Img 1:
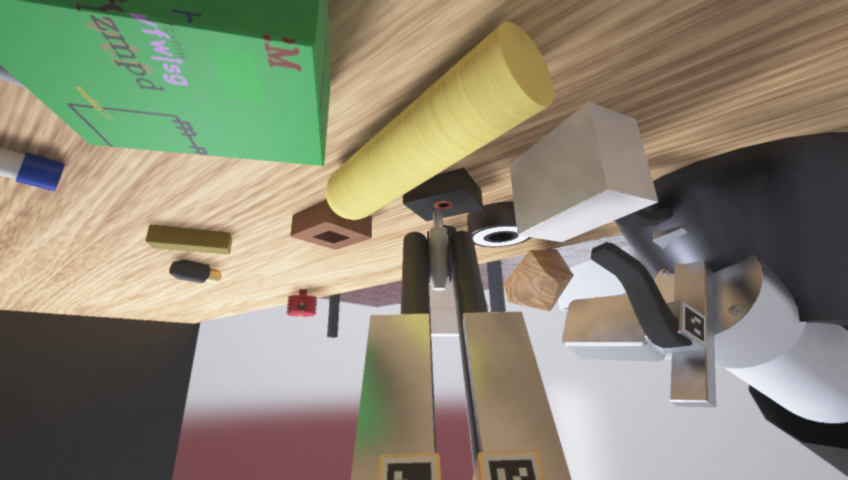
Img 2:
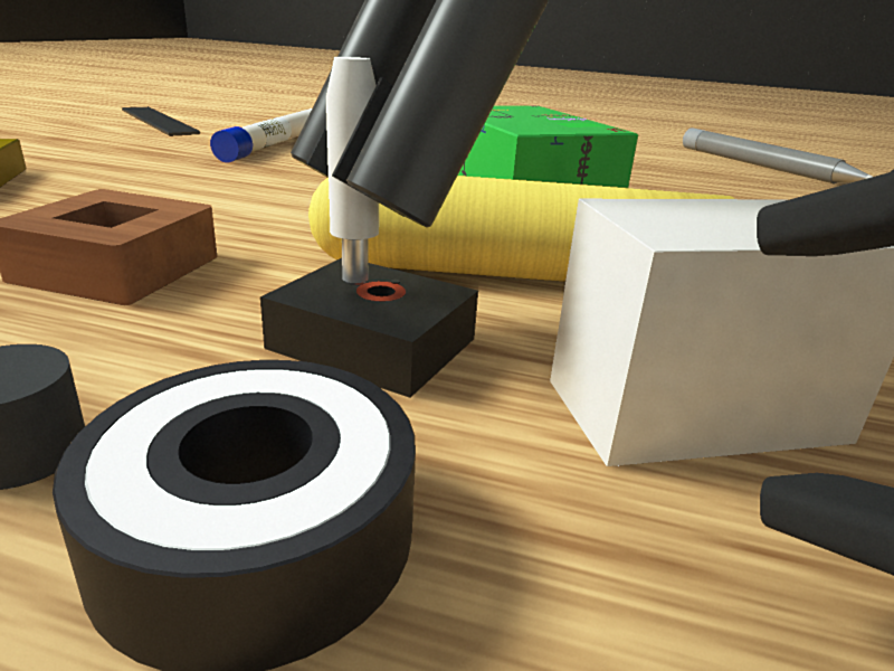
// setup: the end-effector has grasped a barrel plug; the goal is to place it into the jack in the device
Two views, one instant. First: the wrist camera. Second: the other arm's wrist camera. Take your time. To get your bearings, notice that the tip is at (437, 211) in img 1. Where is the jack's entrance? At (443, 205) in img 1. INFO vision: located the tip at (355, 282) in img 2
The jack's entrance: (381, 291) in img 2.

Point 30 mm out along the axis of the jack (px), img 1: (445, 257)
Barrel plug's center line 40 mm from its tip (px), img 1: (438, 281)
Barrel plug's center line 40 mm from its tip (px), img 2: (352, 80)
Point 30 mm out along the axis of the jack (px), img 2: (383, 148)
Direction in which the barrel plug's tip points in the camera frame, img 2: [-0.05, 0.90, 0.44]
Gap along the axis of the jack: 1.9 mm
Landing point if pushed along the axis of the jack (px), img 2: (355, 290)
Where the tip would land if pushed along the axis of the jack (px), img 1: (437, 208)
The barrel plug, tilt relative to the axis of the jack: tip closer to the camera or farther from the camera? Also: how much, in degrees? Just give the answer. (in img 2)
Closer, 1.1 deg
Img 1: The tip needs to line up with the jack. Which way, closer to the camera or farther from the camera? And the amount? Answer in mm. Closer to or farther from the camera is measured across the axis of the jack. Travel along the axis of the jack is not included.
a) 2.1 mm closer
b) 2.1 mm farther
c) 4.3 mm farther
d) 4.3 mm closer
d
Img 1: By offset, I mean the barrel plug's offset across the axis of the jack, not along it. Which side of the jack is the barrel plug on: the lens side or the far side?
the far side
